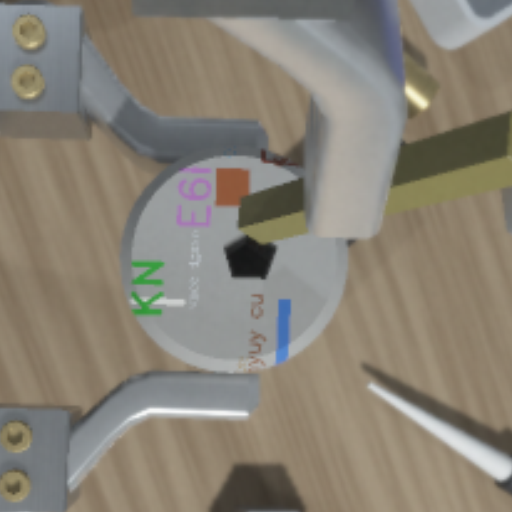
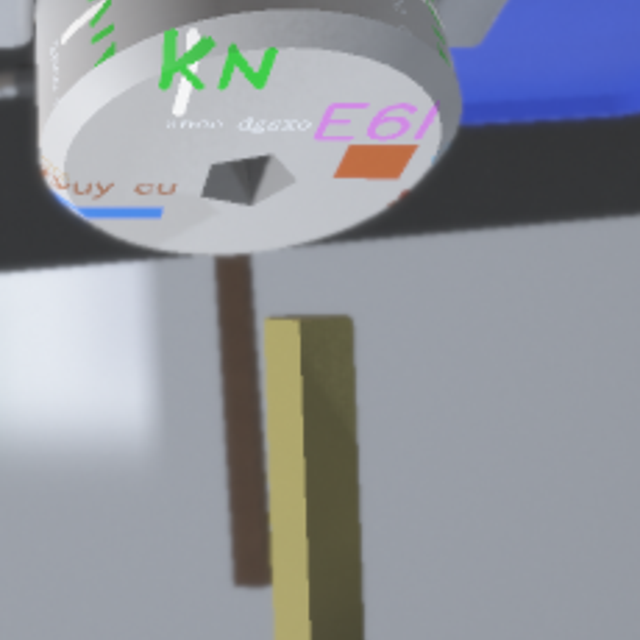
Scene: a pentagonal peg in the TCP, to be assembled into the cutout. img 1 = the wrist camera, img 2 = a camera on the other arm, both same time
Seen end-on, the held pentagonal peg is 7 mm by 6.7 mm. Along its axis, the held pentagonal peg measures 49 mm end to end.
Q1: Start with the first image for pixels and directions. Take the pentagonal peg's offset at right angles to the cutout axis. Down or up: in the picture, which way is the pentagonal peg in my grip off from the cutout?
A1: up

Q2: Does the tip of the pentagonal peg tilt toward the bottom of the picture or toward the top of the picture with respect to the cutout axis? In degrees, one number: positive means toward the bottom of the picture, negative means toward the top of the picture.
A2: 1

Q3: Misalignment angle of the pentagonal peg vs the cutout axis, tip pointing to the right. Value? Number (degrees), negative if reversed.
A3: -29

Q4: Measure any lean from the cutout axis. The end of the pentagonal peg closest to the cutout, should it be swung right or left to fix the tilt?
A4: It should be swung right.

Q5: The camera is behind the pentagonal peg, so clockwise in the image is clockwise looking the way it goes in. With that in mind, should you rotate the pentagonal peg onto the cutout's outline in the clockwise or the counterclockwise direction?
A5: Rotate it in the counterclockwise direction.

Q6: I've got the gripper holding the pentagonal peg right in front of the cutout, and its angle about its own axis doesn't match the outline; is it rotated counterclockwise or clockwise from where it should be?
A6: It's rotated 23° clockwise from where it should be.
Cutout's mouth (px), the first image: (250, 255)
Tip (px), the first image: (256, 217)
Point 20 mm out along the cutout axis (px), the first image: (257, 237)
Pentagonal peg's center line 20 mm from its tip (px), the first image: (346, 192)
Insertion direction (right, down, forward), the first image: [0.02, -0.02, 1.00]
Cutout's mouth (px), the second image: (246, 181)
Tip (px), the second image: (311, 316)
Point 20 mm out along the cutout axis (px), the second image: (278, 402)
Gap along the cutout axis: 13 mm
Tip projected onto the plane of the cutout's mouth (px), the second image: (289, 182)
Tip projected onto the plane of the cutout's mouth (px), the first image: (252, 230)
